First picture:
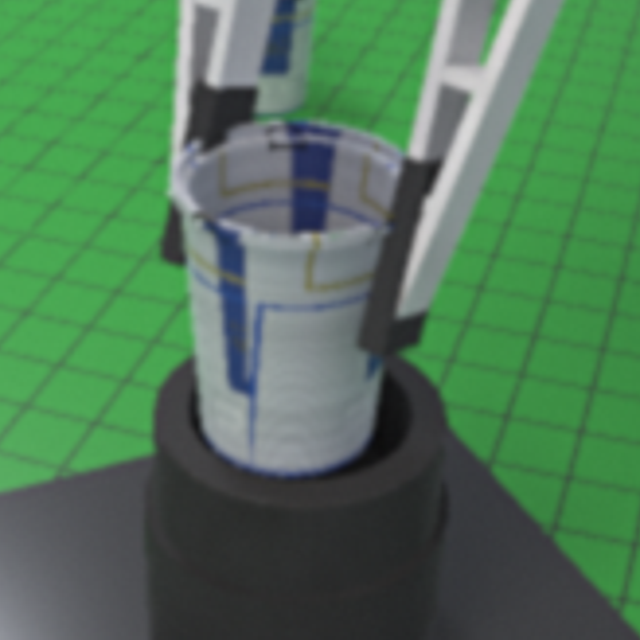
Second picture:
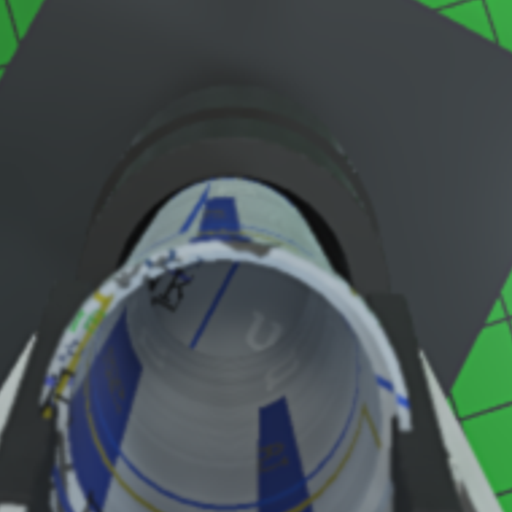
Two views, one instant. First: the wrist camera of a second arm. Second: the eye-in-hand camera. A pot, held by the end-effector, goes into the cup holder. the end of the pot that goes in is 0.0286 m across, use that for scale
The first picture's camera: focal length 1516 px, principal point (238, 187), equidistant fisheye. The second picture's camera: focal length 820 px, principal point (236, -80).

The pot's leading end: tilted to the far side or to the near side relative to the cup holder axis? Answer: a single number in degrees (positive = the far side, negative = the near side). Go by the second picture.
0

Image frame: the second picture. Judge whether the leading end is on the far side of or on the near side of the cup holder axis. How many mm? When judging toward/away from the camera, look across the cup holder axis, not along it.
5 mm to the near side

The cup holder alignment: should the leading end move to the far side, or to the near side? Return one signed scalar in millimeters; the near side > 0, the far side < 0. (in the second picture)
-5

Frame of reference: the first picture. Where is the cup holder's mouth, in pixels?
(300, 408)

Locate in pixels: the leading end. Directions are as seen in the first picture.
(287, 422)

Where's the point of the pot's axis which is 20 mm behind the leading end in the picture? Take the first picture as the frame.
(290, 324)

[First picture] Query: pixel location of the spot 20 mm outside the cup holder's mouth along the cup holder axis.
(304, 312)

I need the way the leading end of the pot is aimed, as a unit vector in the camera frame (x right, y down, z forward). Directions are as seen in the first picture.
[-0.01, 0.88, 0.47]

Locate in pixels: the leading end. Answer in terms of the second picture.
(228, 268)

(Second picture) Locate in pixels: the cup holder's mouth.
(232, 299)

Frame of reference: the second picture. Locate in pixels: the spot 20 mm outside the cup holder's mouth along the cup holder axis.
(231, 355)

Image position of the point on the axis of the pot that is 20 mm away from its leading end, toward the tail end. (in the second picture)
(227, 320)

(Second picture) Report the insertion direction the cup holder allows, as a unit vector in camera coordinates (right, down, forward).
[0.00, 0.07, 1.00]

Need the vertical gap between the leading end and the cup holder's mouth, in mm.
0

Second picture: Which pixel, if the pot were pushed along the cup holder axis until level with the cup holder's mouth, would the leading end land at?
(228, 268)

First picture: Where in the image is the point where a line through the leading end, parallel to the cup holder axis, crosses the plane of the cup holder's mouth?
(287, 423)

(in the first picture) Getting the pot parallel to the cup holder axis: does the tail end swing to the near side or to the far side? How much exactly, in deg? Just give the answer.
0 deg

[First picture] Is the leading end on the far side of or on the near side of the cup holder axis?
Near side
